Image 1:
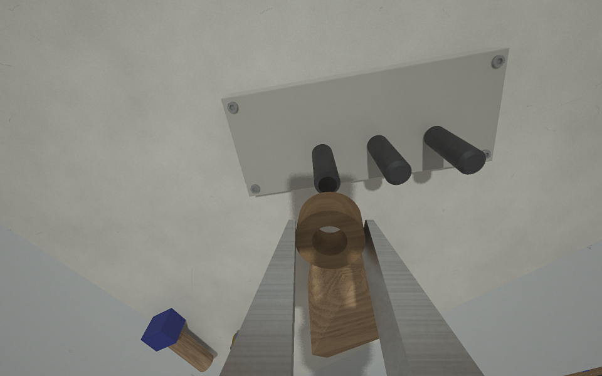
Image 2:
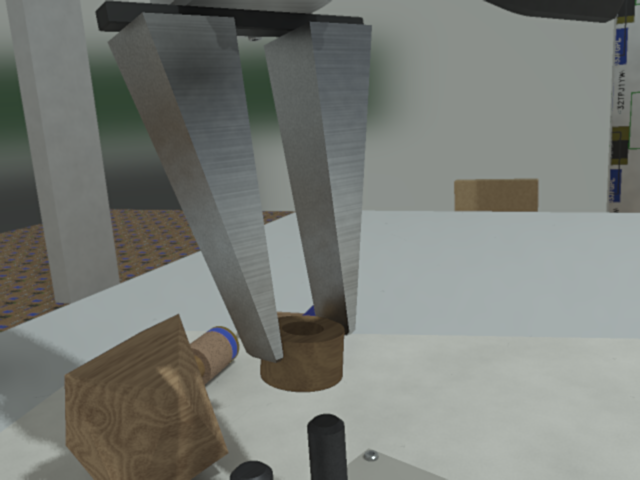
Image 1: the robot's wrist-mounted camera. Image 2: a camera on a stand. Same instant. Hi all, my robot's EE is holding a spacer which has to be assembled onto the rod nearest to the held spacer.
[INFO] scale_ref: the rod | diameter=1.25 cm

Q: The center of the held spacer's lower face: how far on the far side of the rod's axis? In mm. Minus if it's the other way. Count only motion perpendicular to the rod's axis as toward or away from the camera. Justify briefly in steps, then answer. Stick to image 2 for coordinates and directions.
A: Image 2: leading end at (301, 374), rod at (325, 420)
Image 1: leading end at (329, 219), rod at (327, 185)
Let g be the gap along the axis, d the offset away from image 2's camera, and s the offset to the right in image 2
s ≈ -6.8 mm
In image 2 it looks 15.1 mm out along the axis: 0.87 g + 0.49 d + 0.01 s = 15.1
In image 1 it looks -1.7 mm across the axis (right is positive): -0.75 d - 0.66 s = -1.7
Solving: g = 12.8 mm, d = 8.3 mm
Answer: +8.3
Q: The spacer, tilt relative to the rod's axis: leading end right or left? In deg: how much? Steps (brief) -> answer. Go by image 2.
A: Leading end at (301, 374)
10 mm back along its center line: (302, 346)
If it were straight, that would be at (299, 347)
The difference has a component of 2.8 px right
At about 3.01 px/mm, that's 2.8 / 3.01 = 0.9 mm
Its rear end leans asin(0.9 / 10) = 5° that way, so its leading end points left
Answer: Left, 5°
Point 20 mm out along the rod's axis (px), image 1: (331, 207)
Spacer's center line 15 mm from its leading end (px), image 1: (329, 239)
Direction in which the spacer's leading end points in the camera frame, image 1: [0.09, -0.43, 0.90]
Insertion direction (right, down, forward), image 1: [0.00, -0.46, 0.89]
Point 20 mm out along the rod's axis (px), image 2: (321, 363)
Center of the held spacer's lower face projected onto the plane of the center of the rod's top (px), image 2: (304, 409)
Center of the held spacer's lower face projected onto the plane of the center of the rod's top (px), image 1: (327, 204)
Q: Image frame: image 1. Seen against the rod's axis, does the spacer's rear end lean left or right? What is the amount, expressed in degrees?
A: Left, 5°
